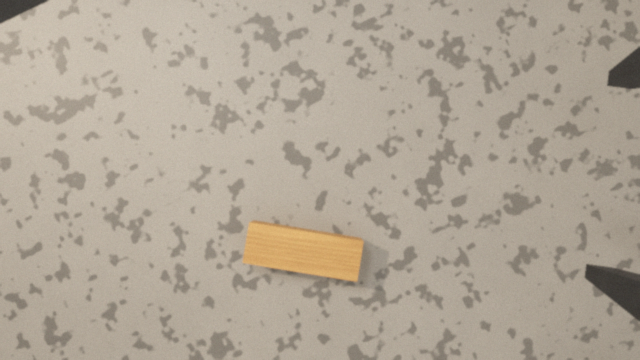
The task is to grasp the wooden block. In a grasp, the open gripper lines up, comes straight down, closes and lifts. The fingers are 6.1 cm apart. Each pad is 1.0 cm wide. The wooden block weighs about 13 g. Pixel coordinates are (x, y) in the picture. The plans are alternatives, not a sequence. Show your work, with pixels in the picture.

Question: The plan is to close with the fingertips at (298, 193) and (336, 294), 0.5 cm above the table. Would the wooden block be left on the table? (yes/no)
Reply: Way in: clear.
The fingers overlap it by 1.0 cm from their tips.
Width at the pads: 2.9 cm
Once gripped, the pads press on it about 5° from head-on.
Weight: about 13 g
Center of mass: (303, 249), 1.0 cm horizontally from the middle of where it's gripped
The pads can hold that.
Answer: no

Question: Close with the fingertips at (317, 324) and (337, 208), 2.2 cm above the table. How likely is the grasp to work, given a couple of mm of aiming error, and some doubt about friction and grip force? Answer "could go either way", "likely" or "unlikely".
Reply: Way in: clear.
Between the pads: nothing. They close 0.7 cm short of it.
Answer: unlikely
